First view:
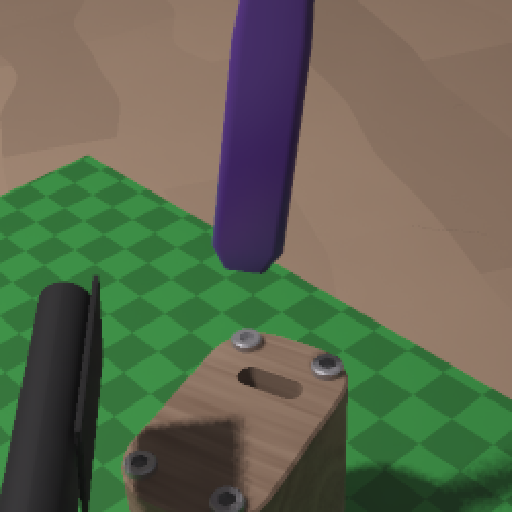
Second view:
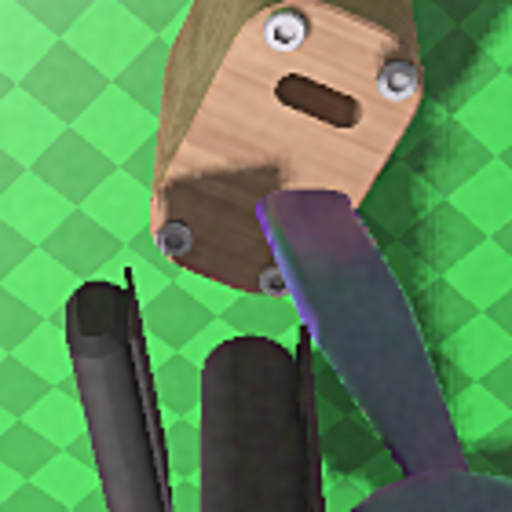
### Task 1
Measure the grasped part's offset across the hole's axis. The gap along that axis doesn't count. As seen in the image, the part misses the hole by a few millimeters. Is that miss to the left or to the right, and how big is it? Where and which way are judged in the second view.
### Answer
To the left, 3.3 mm
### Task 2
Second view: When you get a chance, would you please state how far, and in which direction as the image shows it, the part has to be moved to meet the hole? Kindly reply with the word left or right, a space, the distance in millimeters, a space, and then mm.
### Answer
right 3.3 mm
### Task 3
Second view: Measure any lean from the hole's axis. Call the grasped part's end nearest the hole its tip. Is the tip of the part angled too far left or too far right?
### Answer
Too far left
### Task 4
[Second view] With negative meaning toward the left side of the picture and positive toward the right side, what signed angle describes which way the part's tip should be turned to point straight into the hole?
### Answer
+9°
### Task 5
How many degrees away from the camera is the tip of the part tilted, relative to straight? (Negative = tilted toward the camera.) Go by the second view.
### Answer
12°
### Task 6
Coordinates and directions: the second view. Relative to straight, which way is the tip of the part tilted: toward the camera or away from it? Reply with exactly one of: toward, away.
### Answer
away
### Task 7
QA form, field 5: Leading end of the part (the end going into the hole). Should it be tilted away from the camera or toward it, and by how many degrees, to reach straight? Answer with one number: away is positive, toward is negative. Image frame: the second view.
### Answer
-12°
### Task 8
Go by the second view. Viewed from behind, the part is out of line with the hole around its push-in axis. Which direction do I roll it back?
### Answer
Clockwise
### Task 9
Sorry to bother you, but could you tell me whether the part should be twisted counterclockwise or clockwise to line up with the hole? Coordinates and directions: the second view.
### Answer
Clockwise
